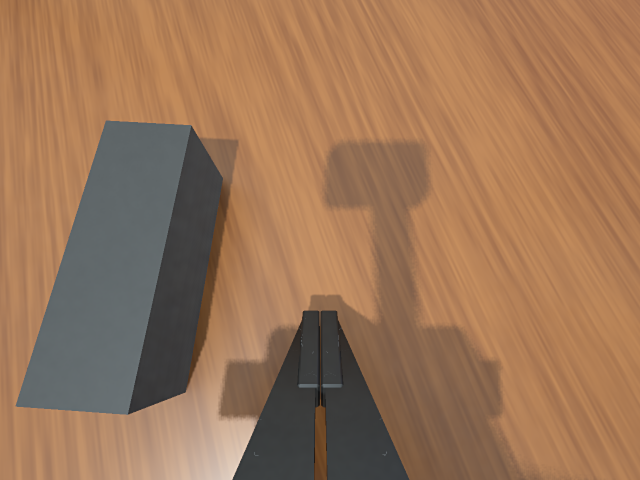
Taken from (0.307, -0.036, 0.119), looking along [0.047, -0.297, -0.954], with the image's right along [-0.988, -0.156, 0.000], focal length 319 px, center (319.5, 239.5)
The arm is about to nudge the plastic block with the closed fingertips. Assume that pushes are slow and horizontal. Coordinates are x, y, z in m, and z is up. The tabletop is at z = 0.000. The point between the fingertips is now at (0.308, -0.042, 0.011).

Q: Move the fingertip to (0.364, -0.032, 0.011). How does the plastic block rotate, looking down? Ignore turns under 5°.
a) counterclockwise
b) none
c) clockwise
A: c

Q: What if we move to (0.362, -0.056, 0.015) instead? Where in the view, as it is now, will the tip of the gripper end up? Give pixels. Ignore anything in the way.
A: (169, 251)

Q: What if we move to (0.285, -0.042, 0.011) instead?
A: (392, 331)

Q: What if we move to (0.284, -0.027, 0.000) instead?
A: (382, 377)
